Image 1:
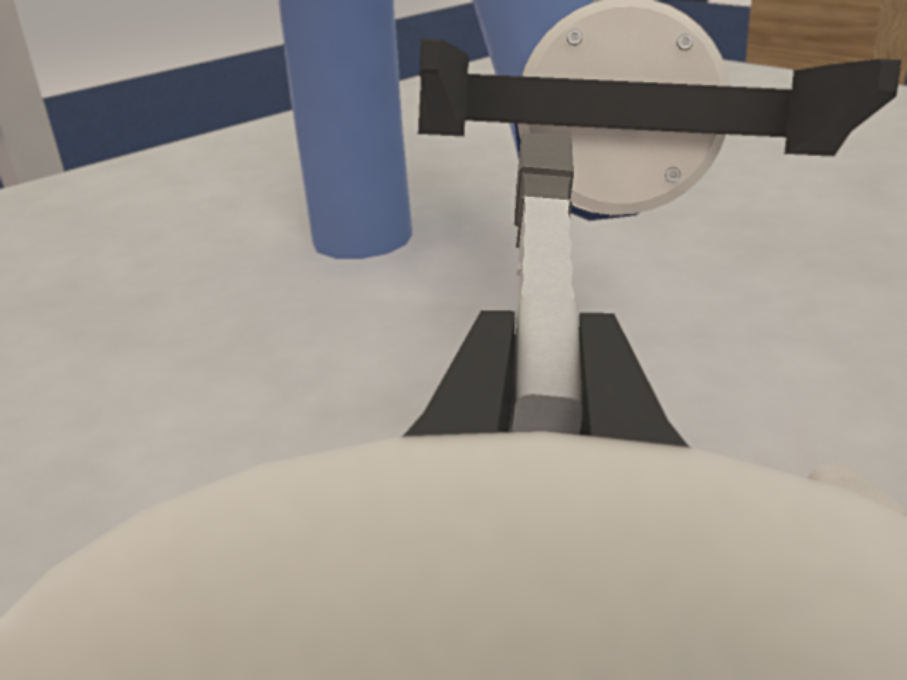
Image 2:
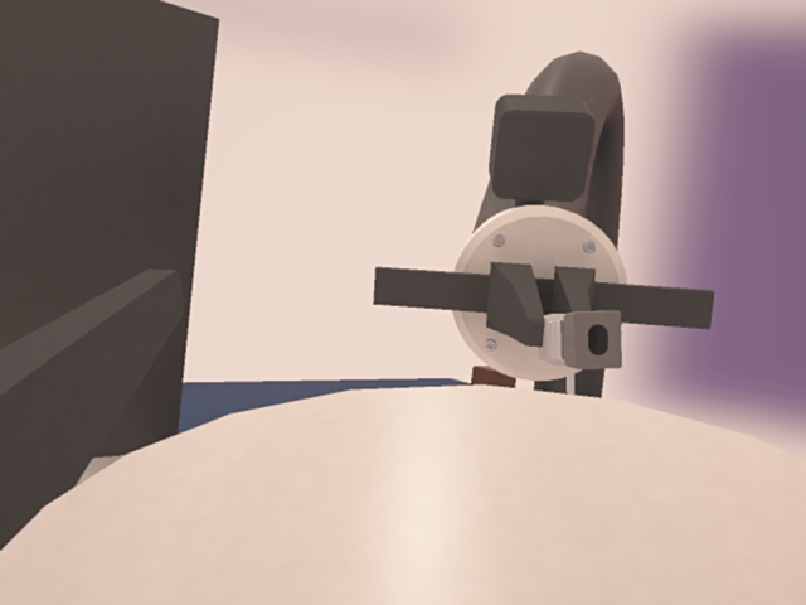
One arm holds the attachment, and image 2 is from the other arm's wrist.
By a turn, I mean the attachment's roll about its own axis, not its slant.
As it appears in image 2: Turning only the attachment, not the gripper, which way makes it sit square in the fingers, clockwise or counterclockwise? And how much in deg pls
clockwise, 5°
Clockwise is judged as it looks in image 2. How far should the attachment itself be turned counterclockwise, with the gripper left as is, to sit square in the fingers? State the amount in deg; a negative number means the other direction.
-5
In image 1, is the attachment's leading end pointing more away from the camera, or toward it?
away
